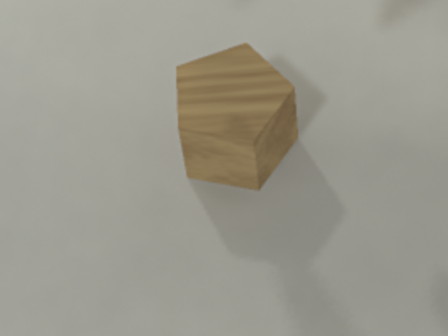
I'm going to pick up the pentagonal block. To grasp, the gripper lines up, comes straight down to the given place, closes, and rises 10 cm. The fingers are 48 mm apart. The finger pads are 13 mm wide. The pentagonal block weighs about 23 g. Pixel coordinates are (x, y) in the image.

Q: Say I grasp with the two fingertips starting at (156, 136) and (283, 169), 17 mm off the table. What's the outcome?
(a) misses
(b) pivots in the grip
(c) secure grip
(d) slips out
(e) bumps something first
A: c
